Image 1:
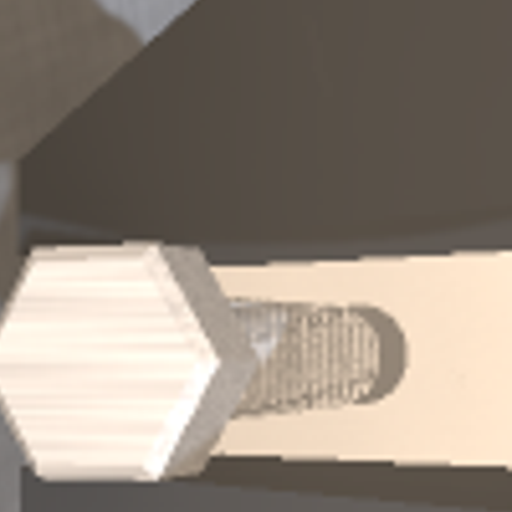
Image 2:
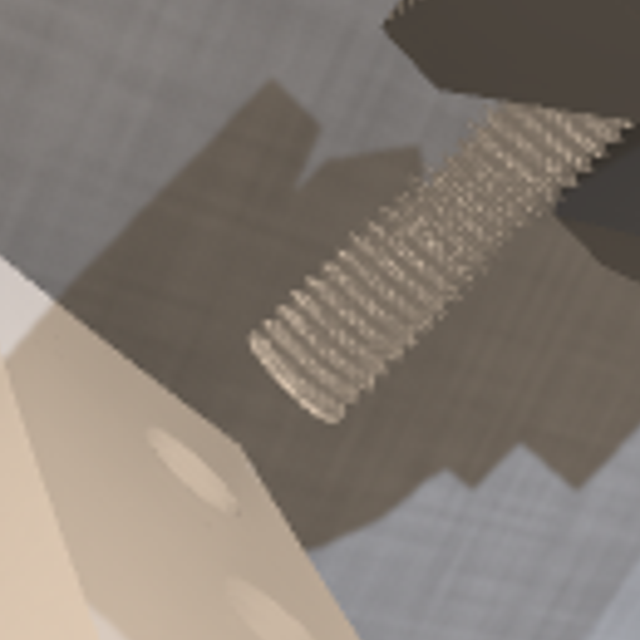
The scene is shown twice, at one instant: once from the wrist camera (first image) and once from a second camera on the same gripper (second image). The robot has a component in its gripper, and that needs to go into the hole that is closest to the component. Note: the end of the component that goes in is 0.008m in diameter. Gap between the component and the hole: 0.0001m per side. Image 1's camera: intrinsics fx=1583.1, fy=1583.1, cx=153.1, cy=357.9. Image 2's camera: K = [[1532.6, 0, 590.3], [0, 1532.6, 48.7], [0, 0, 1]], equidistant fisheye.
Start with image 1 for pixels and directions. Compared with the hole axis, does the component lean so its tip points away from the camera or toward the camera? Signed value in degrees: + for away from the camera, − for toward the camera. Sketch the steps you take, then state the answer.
If it were straight, the component would be seen about 21° from end-on
It's seen about 18° from end-on
Its tail end leans 21 - 18 = 3° toward the camera, so its tip points away from the camera
Answer: +3
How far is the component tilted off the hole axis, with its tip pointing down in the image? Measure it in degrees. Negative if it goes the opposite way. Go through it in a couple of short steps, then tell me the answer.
Tip at (332, 355)
30 mm back along its center line: (180, 359)
If it were straight, that would be at (156, 364)
The difference has a component of 3.1 px up in the image
At about 16.55 px/mm, that's 3.1 / 16.55 = 0.2 mm
Its tail end leans asin(0.2 / 30) = 0° that way
Answer: 0
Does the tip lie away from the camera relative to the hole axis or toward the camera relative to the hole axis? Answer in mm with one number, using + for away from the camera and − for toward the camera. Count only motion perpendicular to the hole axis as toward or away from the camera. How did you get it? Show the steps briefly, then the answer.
Image 1: tip at (332, 355), hole at (359, 354)
Image 2: tip at (290, 381), hole at (193, 471)
Let g be the gap along the axis, d the offset away from image 1's camera, and s the offset downward in image 1
s ≈ 0.0 mm
In image 1 it looks 2.0 mm out along the axis: 0.34 g + 0.94 d = 2.0
In image 2 it looks 8.3 mm out along the axis: 0.98 g + 0.18 d - 0.12 s = 8.3
Solving: g = 8.7 mm, d = -1.0 mm
Answer: -1.0
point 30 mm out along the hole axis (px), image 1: (203, 362)
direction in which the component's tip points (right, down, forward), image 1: [0.41, -0.01, 0.91]
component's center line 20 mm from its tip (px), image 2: (517, 156)
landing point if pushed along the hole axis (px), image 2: (198, 479)
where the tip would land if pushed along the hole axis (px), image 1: (370, 353)
